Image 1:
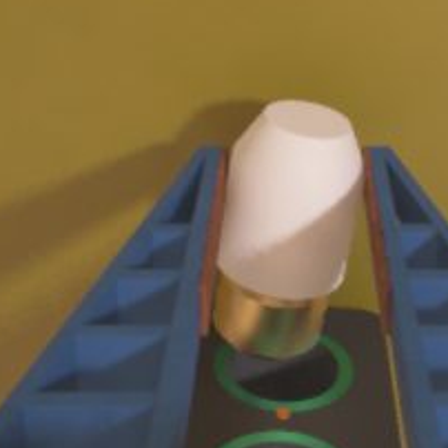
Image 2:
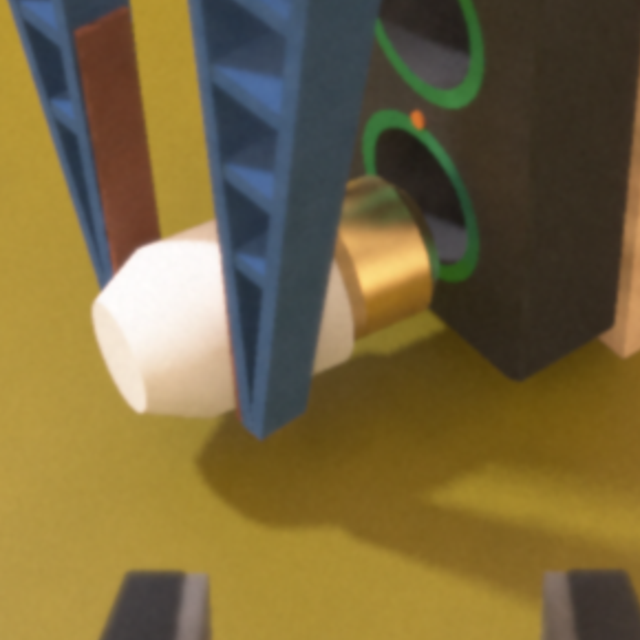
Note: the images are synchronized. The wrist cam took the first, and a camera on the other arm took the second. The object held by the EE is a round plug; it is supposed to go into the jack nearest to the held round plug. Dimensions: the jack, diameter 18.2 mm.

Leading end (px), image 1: [263, 336]
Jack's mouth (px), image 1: [283, 365]
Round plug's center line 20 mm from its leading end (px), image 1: [286, 227]
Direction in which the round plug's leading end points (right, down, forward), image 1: [-0.18, 0.94, 0.27]
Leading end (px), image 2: [411, 237]
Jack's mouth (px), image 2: [419, 196]
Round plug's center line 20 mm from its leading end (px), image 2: [263, 297]
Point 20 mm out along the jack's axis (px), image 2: [284, 268]
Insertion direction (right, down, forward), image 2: [0.80, -0.46, 0.38]
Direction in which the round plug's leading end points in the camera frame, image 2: [0.87, -0.38, 0.32]
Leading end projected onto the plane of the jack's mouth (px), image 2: [437, 223]
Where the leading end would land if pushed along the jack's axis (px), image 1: [262, 358]

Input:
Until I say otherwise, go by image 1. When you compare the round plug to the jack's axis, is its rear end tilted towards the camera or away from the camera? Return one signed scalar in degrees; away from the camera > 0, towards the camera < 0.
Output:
0

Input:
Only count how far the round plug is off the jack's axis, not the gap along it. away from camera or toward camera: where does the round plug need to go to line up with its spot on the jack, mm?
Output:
toward camera, 1.7 mm

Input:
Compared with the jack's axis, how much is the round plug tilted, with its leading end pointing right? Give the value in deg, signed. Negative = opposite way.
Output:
-7

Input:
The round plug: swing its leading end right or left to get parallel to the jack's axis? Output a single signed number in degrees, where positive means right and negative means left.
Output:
7

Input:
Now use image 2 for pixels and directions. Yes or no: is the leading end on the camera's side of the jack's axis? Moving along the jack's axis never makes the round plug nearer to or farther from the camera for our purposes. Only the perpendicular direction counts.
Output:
Yes

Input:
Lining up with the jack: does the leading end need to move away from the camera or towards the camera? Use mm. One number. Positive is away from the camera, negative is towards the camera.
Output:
1.0
